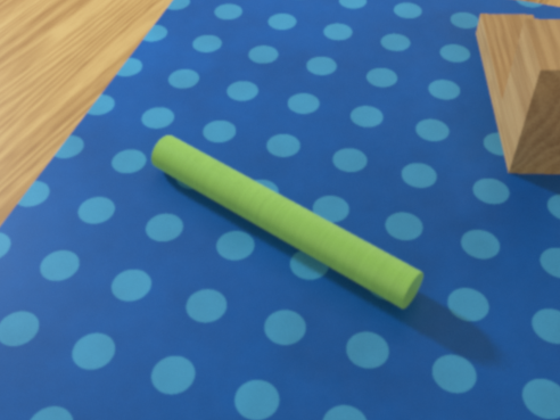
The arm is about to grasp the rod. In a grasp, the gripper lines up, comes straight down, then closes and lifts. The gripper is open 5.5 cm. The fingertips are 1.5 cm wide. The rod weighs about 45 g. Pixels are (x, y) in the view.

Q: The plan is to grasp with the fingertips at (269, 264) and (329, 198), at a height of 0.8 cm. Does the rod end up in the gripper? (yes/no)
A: yes
